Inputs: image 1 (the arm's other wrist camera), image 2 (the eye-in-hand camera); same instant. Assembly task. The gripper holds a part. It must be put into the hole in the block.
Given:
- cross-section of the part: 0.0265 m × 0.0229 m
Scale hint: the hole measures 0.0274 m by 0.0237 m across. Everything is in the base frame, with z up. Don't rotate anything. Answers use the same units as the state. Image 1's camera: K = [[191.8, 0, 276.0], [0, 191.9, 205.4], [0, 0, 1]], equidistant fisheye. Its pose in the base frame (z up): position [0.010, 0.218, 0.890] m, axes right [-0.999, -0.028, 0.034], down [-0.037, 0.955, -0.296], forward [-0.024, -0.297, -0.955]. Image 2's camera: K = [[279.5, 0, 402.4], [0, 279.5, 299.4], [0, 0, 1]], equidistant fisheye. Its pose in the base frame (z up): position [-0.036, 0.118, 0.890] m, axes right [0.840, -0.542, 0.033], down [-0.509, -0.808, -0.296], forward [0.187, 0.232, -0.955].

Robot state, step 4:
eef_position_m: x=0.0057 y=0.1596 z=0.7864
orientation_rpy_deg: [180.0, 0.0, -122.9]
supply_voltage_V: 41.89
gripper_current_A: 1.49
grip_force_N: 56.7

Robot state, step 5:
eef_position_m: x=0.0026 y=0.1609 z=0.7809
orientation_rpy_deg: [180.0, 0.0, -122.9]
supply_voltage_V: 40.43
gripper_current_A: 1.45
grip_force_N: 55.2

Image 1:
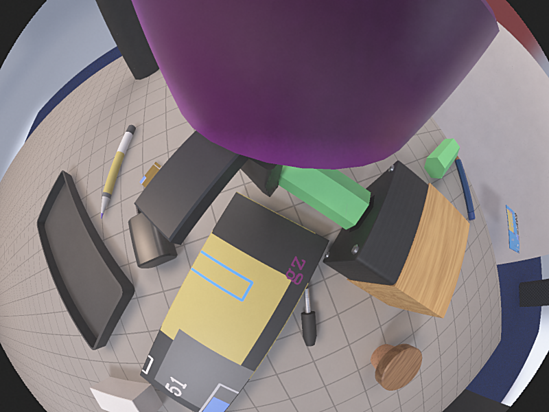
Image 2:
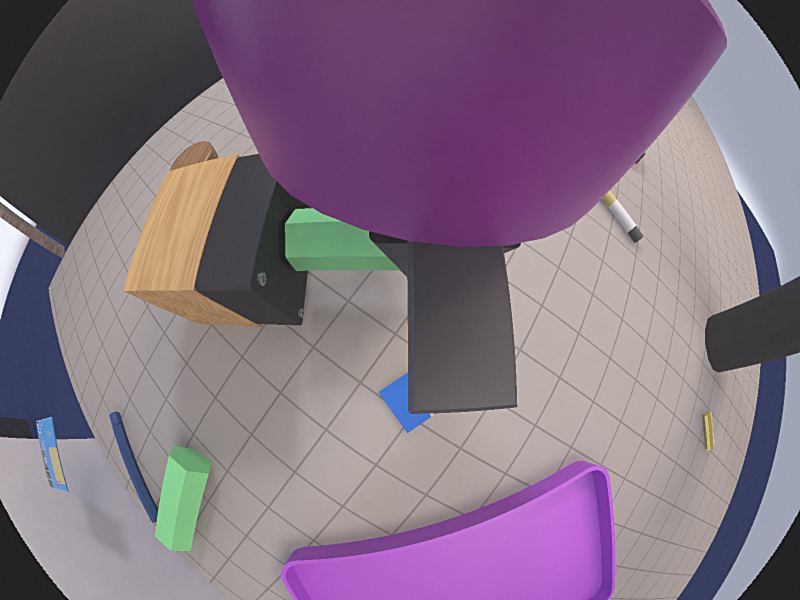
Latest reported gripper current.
1.45 A

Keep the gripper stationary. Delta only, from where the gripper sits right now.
x=0.0000 y=0.0000 z=0.0000
